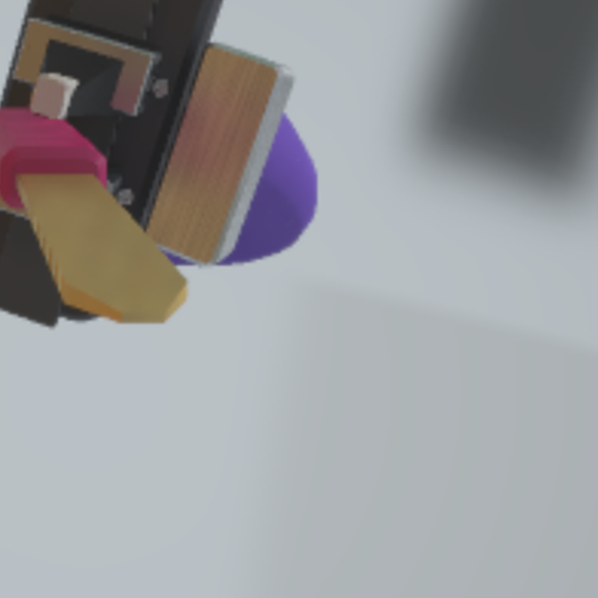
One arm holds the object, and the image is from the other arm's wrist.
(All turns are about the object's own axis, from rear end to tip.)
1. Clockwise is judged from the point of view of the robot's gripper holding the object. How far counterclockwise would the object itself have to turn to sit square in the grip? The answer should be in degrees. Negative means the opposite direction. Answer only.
+14
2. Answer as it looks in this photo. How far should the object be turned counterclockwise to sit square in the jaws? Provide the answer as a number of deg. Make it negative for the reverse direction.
-14
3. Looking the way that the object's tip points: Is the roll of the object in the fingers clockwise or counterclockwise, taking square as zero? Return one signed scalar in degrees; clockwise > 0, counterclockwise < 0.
+14
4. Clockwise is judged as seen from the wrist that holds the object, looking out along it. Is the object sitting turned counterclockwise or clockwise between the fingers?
Clockwise
